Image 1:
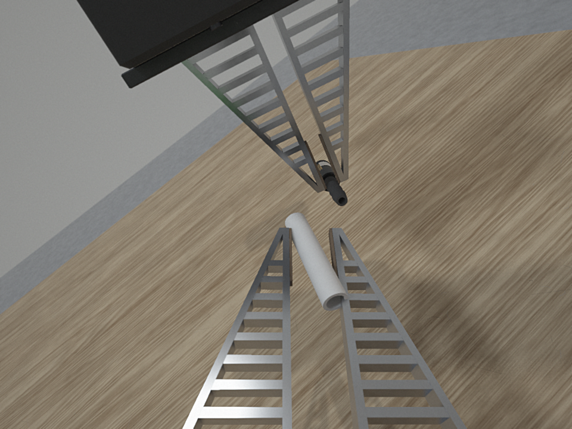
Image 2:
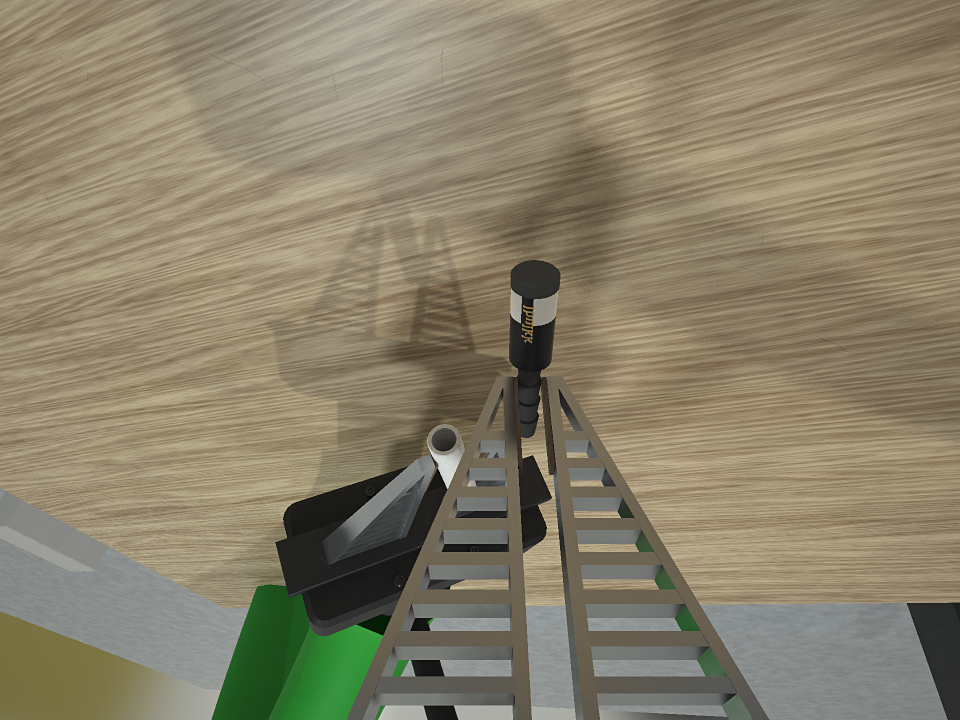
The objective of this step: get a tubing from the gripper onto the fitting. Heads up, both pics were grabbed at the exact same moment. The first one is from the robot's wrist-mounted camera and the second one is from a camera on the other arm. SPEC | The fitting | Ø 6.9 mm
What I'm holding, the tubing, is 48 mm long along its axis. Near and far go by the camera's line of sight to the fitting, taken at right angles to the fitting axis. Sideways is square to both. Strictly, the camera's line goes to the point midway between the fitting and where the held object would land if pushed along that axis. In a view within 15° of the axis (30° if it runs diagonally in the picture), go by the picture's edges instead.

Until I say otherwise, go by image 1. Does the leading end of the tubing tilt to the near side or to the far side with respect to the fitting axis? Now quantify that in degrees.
19° to the near side
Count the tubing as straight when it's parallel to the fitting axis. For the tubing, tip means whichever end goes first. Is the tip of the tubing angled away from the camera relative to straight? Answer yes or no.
no
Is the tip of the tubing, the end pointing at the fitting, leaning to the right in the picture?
No
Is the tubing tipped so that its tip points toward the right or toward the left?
Its tip points toward the left.
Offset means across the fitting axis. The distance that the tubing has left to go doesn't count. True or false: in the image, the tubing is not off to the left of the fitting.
False
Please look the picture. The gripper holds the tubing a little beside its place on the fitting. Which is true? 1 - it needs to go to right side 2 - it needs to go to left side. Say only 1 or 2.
1
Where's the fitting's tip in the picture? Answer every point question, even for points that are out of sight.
(342, 200)
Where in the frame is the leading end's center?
(295, 220)
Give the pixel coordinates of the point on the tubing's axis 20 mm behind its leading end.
(309, 249)
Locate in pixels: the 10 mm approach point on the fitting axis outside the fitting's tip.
(347, 208)
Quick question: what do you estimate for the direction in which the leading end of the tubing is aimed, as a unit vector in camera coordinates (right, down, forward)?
[-0.29, -0.61, 0.74]
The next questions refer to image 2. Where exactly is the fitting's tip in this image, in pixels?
(525, 431)
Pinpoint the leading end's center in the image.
(443, 439)
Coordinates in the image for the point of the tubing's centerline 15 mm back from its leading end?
(450, 457)
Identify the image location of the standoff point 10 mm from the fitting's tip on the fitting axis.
(524, 453)
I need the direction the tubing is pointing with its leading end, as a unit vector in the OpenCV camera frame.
[-0.09, -0.49, -0.86]
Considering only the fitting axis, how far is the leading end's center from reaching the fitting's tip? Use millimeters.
1.8 mm
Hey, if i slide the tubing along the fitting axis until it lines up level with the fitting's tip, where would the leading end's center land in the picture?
(443, 435)
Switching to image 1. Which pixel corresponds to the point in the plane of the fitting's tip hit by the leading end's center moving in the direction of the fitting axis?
(294, 219)
